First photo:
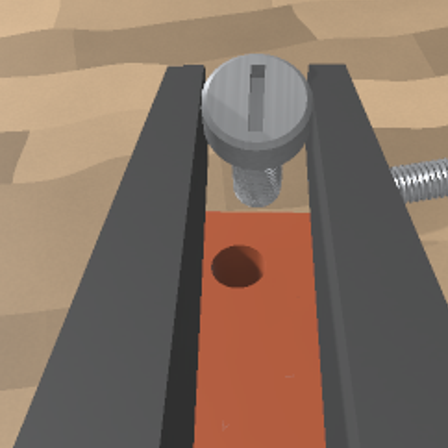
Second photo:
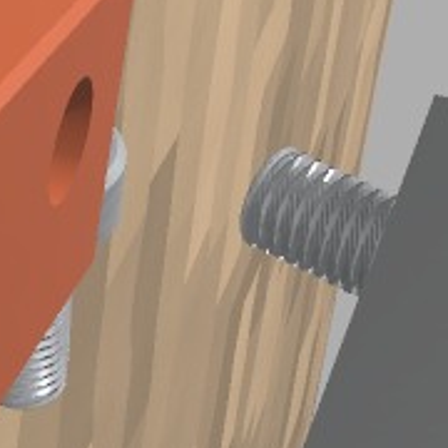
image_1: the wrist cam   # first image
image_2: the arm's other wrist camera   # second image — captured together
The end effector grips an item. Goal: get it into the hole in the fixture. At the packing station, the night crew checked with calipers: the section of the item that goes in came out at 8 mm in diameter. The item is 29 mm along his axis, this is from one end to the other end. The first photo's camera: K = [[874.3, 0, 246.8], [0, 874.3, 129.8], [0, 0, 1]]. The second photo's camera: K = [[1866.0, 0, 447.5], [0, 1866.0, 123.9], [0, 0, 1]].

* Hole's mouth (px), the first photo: [238, 266]
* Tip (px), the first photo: [257, 186]
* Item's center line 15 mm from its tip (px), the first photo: [257, 144]
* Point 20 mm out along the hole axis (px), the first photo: [233, 183]
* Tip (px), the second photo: [268, 194]
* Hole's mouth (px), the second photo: [71, 140]
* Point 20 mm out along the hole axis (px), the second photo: [350, 209]
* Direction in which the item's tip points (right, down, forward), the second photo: [-0.87, -0.39, 0.32]
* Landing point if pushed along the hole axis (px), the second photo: [89, 150]
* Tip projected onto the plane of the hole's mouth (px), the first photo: [259, 240]
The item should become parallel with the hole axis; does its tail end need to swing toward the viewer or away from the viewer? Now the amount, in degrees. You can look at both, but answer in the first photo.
20° away
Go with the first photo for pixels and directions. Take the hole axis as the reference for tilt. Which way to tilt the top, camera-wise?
Away from the camera.
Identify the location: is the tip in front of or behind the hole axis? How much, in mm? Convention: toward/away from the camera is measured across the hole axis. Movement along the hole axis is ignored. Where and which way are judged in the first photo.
5.5 mm behind
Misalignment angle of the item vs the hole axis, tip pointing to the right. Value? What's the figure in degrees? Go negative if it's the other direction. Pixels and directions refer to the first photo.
0
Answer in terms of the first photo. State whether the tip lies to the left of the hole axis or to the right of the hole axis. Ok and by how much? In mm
3.9 mm right
